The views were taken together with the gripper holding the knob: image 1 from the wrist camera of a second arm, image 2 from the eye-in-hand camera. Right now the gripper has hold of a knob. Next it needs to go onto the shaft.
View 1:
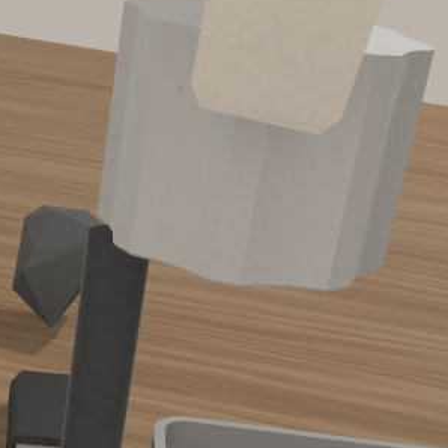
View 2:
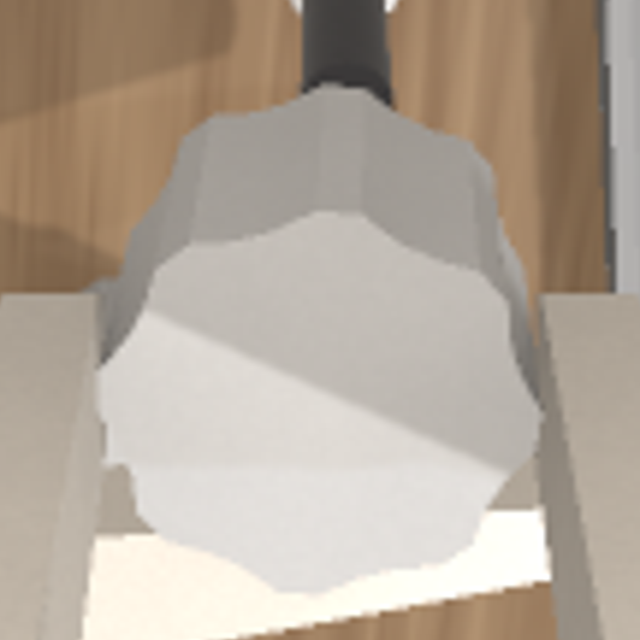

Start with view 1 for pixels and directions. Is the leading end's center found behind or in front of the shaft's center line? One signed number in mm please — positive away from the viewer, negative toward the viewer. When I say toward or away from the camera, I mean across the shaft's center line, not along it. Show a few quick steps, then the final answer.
View 1: leading end at (238, 239), shaft at (120, 234)
View 2: leading end at (325, 264), shaft at (346, 106)
Let g be the gap along the axis, d the offset away from view 1's camera, and s the offset to the right in view 1
s ≈ 11.3 mm
In view 1 it looks 1.1 mm out along the axis: 0.96 g + 0.28 d - 0.01 s = 1.1
In view 2 it looks -1.8 mm across the axis (right is positive): 1.0 d - 0.03 s = -1.8
Solving: g = 1.7 mm, d = -1.5 mm
Answer: -1.5
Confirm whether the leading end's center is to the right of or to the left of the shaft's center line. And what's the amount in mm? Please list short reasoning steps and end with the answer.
Leading end at (238, 239), shaft at (120, 234)
Gap along the axis ≈ 1.7 mm
Pushed straight on, it lands at (235, 256)
Its miss has a component of 116.9 px to the right
Scale that way ≈ 10.32 px/mm
Offset = 116.9 / 10.32 = 11.3 mm
Answer: right, 11.3 mm
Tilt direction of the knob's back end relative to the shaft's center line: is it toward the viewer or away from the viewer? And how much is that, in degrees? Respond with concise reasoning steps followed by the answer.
If it were straight, the knob would be seen about 74° from end-on
It's seen about 73° from end-on
Its back end leans 74 - 73 = 1° toward the viewer, so its leading end points away from the viewer
Answer: toward, 1°
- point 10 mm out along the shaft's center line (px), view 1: (134, 132)
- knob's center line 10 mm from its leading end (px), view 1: (257, 136)
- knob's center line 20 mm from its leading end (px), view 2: (318, 409)
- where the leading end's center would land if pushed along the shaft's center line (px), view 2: (325, 253)
